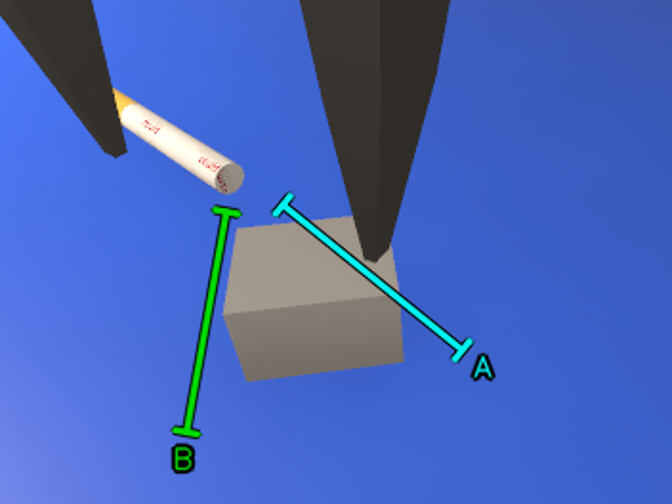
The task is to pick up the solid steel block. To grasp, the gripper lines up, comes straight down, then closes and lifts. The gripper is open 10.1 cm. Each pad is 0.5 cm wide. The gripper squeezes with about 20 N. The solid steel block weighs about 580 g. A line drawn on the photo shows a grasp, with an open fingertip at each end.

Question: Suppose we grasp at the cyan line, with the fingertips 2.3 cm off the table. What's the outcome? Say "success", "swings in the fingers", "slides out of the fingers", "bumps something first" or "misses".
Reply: slides out of the fingers
